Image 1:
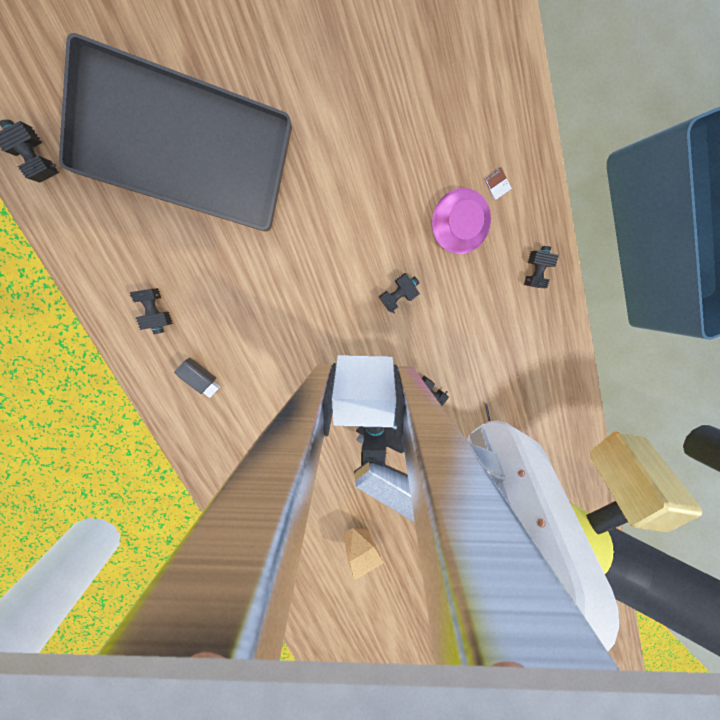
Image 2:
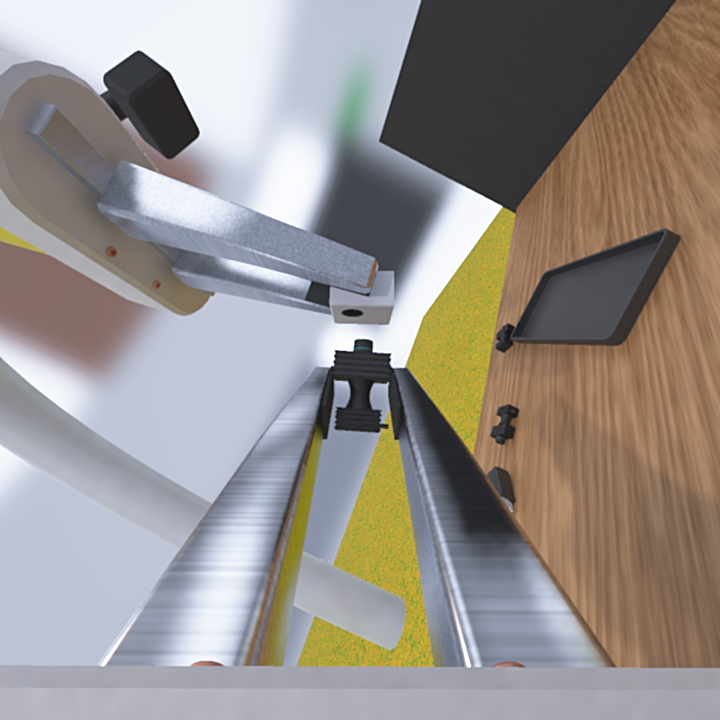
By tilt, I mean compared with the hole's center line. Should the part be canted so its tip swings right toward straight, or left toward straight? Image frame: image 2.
Left
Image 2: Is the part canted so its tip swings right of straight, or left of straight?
Right
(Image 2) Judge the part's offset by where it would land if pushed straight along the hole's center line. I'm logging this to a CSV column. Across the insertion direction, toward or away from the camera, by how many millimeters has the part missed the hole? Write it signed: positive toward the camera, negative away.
2.7
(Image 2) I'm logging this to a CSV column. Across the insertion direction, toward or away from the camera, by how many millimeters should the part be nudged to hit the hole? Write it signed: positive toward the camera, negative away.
-2.7
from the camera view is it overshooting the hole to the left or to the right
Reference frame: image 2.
to the right
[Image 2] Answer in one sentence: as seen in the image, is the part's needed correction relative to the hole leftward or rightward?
Its needed correction is leftward.
